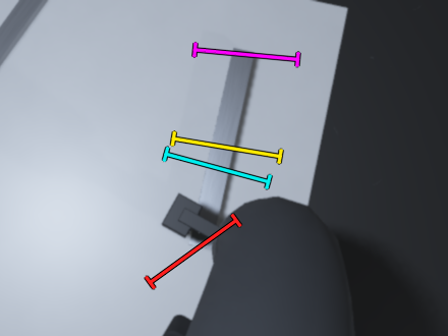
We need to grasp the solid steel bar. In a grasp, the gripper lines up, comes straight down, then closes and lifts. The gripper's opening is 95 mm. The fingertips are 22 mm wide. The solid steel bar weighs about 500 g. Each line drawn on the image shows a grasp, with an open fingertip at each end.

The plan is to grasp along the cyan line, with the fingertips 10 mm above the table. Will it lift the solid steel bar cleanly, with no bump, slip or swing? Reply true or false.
true
